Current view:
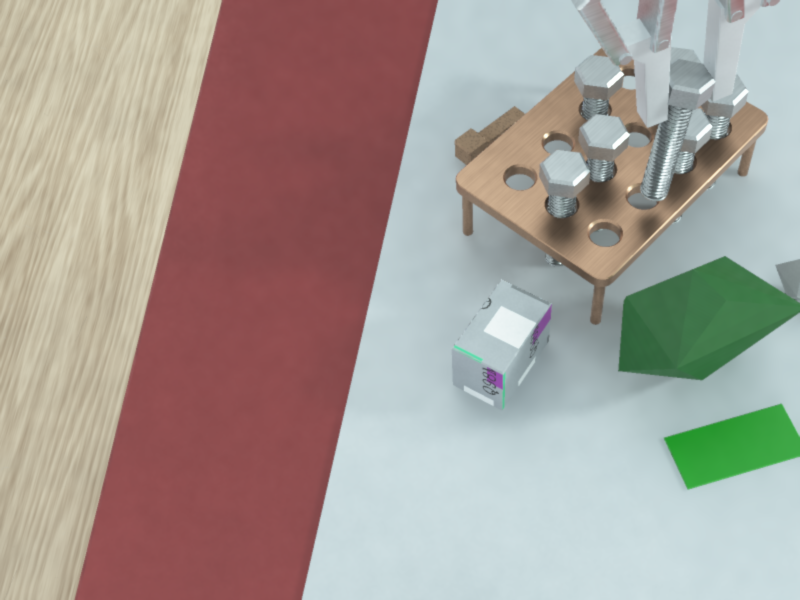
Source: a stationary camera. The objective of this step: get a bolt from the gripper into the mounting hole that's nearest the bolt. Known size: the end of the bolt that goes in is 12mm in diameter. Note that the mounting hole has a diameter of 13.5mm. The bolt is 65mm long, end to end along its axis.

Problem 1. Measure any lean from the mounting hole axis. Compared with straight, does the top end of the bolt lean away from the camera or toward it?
away

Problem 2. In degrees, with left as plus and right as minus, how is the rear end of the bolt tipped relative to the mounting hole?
-5°

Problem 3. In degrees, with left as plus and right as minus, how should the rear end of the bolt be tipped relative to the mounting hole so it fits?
+5°

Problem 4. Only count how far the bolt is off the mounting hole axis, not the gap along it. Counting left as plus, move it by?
4.0 mm

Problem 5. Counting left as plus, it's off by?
-4.0 mm

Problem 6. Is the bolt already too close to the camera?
Yes

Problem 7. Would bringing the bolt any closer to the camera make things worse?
Yes

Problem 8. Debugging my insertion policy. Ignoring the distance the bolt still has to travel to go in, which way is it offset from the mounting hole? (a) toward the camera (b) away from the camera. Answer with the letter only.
a
